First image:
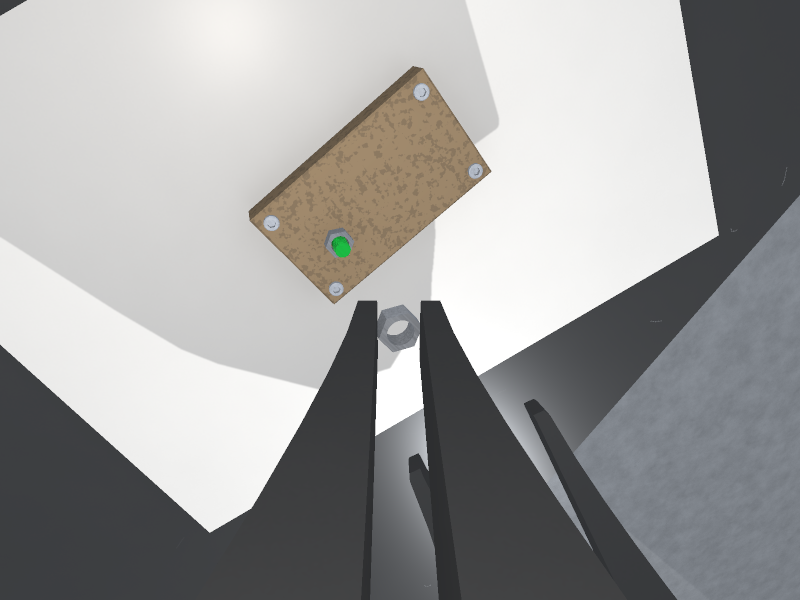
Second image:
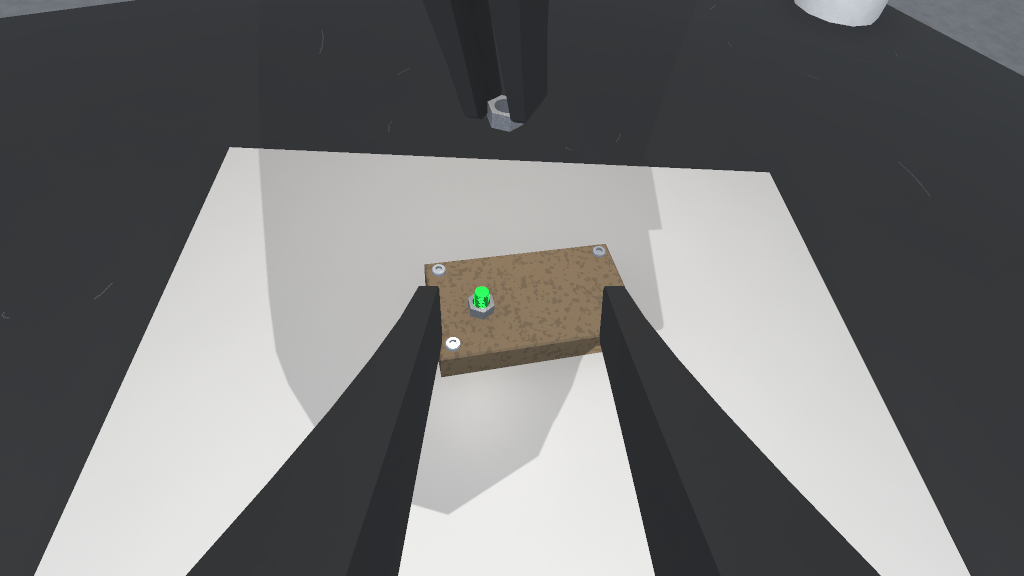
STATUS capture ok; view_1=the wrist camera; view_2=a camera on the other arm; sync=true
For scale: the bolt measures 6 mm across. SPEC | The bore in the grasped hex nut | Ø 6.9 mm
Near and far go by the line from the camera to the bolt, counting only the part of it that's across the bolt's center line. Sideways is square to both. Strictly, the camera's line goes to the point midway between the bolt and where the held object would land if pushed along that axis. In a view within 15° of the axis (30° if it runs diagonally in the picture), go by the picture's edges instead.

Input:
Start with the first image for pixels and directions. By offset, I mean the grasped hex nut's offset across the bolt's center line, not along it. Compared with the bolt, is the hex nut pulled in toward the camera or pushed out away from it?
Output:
Pulled in
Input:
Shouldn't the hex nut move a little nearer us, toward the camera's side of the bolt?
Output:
No
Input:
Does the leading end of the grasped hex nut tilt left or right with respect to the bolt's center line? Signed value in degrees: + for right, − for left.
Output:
0.2
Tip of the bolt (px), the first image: (343, 250)
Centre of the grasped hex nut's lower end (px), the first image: (395, 323)
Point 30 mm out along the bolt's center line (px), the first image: (359, 283)
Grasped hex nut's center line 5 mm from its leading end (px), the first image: (400, 332)
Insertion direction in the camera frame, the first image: [-0.25, -0.43, 0.86]
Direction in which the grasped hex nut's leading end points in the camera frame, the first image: [-0.25, -0.44, 0.86]
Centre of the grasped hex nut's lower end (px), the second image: (505, 121)
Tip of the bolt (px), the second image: (481, 291)
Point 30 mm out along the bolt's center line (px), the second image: (485, 238)
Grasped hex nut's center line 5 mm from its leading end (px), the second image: (506, 106)
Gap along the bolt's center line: 72.4 mm
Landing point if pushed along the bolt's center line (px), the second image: (491, 278)
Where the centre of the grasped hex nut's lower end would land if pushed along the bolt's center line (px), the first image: (342, 230)
